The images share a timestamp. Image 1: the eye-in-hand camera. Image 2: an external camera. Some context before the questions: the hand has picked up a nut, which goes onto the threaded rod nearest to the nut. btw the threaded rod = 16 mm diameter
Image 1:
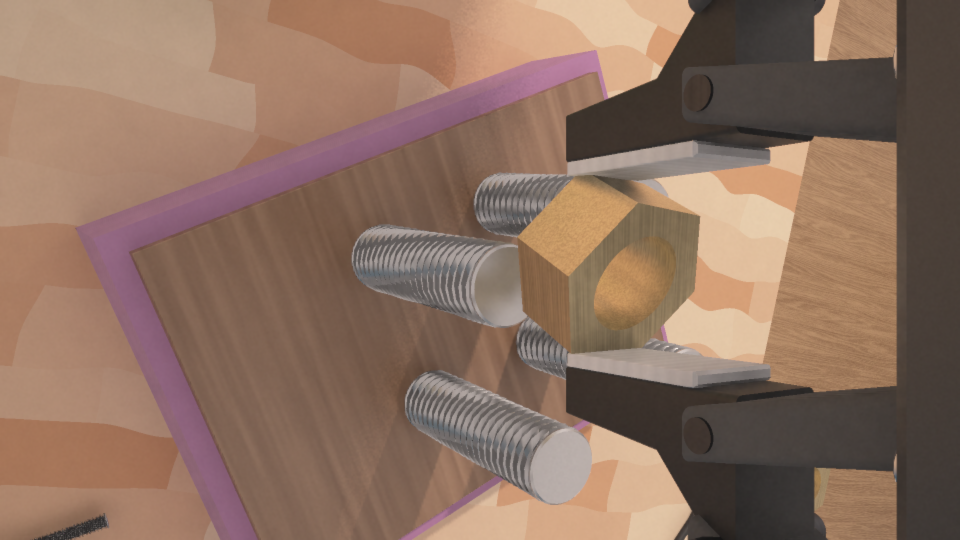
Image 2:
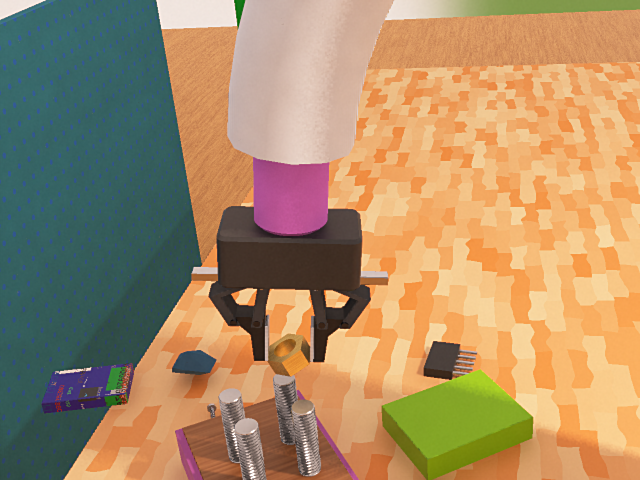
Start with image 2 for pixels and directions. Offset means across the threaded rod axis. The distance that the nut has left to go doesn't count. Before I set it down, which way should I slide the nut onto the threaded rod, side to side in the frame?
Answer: Left
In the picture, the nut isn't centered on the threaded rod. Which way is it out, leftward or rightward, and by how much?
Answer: Rightward, 8.2 mm
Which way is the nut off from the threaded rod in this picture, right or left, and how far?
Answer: Right, 8.2 mm
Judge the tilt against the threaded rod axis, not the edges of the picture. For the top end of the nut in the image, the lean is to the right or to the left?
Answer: left
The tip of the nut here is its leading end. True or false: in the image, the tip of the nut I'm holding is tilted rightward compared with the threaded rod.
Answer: True
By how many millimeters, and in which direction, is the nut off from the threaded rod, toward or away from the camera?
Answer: 4.9 mm toward the camera
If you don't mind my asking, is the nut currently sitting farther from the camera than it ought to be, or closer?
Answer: closer
